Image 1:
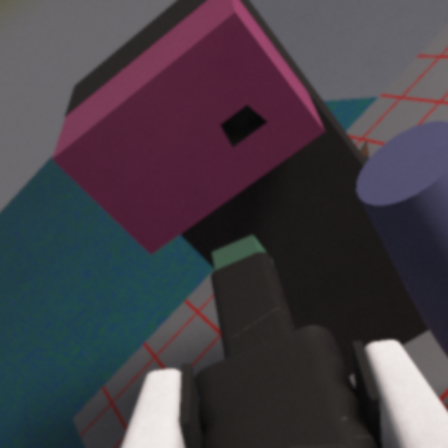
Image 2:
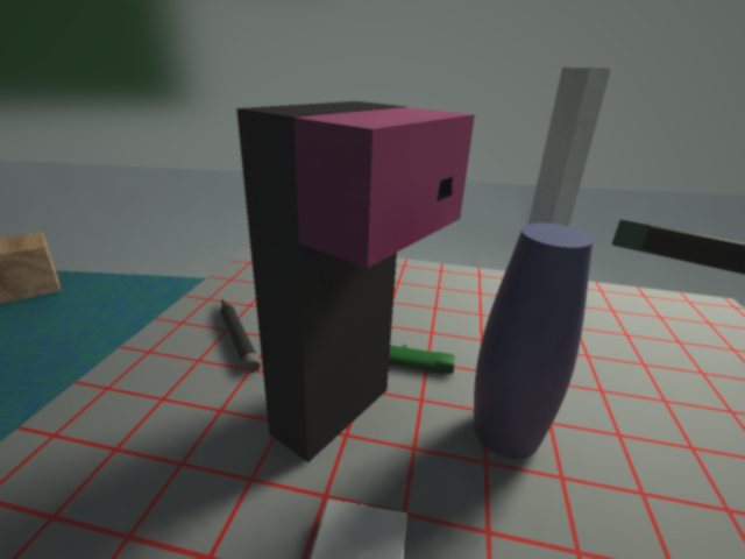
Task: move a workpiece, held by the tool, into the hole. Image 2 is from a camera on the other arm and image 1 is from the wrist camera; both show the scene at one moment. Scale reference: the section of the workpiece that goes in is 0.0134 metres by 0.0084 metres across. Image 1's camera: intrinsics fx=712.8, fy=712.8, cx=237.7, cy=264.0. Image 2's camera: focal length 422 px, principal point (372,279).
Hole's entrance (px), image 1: (241,124)
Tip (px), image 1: (239,256)
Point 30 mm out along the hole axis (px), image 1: (250,168)
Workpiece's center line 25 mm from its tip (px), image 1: (254,319)
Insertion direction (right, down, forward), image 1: [-0.08, -0.56, 0.83]
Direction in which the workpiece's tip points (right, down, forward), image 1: [-0.13, -0.52, 0.84]
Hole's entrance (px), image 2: (445,188)
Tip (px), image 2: (616,231)
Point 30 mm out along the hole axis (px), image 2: (514,203)
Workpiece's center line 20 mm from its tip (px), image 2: (688,246)
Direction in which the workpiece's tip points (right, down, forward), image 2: [-0.83, -0.28, 0.48]
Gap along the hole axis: 67.1 mm
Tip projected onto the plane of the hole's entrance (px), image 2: (436,191)
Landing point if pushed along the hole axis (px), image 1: (222,138)

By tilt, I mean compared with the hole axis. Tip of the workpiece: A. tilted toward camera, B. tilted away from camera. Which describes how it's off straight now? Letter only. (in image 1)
B

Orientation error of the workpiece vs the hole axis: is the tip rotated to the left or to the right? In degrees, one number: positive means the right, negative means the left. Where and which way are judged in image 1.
-3

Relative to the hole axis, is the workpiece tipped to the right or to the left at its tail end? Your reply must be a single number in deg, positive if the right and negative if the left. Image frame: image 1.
3

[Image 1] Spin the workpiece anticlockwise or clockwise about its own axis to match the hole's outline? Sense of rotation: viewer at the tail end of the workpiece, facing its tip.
Anticlockwise

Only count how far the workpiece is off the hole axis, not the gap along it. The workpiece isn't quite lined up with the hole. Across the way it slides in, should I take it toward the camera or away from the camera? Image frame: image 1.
toward

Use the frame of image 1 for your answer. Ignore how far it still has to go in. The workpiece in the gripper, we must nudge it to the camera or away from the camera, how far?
To the camera, 3.4 mm.

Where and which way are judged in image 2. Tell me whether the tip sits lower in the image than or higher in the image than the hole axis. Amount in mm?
1.9 mm lower

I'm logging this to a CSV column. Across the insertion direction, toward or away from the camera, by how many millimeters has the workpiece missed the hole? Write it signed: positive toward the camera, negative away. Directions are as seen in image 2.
7.2

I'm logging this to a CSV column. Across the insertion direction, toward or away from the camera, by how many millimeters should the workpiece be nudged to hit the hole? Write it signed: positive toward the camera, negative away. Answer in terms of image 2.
-7.2
